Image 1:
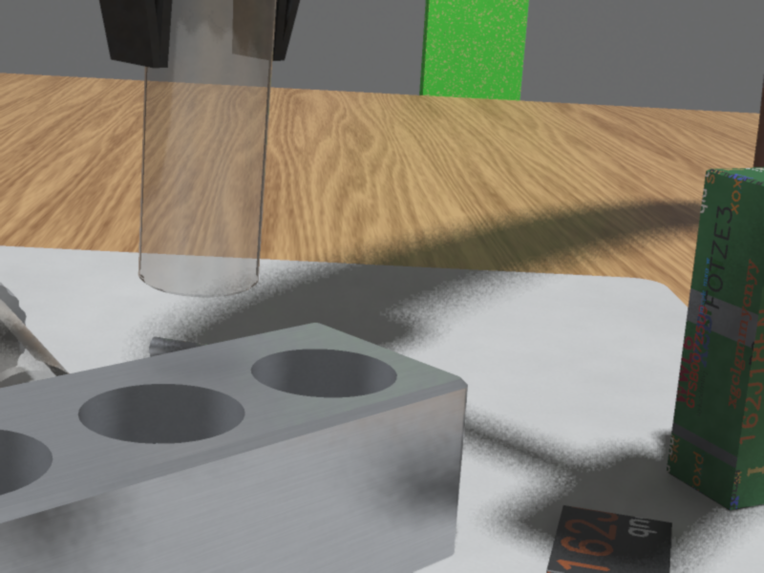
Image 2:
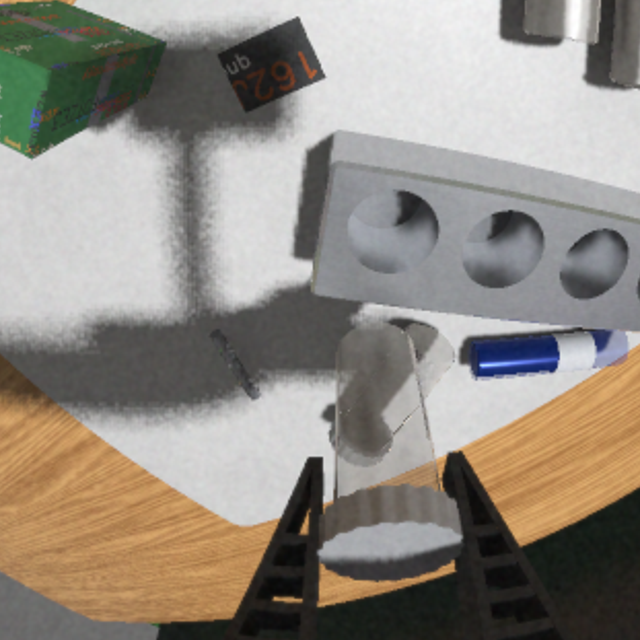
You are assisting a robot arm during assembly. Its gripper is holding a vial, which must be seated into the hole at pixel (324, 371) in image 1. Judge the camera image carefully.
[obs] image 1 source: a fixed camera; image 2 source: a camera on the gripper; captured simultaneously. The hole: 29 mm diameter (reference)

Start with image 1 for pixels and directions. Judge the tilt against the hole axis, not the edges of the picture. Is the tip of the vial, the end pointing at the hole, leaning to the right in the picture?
No

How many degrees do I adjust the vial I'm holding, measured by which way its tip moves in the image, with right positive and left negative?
2°

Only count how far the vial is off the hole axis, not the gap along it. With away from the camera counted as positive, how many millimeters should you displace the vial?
-29.3 mm

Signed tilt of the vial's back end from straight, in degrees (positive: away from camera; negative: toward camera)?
-2°

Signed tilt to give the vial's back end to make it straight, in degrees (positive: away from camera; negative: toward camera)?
+2°
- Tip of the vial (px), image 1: (198,280)
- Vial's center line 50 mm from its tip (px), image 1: (209,48)
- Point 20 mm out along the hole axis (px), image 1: (329,274)
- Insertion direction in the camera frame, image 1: [-0.06, 0.96, 0.26]
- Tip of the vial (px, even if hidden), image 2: (375,351)
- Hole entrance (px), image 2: (392,233)
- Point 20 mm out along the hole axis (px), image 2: (399,267)
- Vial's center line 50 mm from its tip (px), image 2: (385,473)
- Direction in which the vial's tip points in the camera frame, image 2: [0.06, -0.40, 0.91]
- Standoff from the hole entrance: 9.9 mm
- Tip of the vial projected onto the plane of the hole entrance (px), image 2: (374,333)
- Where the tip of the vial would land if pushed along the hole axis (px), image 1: (197,324)
